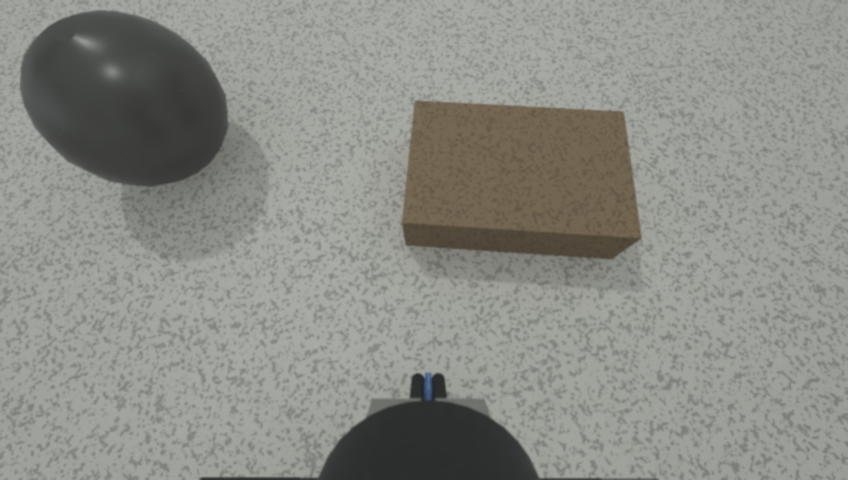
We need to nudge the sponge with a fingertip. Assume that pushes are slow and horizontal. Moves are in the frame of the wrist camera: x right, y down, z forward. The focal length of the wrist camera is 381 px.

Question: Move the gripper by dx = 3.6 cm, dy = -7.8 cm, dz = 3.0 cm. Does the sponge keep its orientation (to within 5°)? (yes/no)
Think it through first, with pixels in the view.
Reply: The push goes from (428, 393) to (501, 206).
In the view, it goes mostly up.
The center of mass is at (512, 179). Projected to the push's height, it's at (510, 186).
The push's line passes through the center of mass.
Pushing up, through the center of mass, slides it with almost no turn.
Answer: yes

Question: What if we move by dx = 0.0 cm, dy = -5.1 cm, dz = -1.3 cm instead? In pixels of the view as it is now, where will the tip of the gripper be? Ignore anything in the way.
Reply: (428, 271)
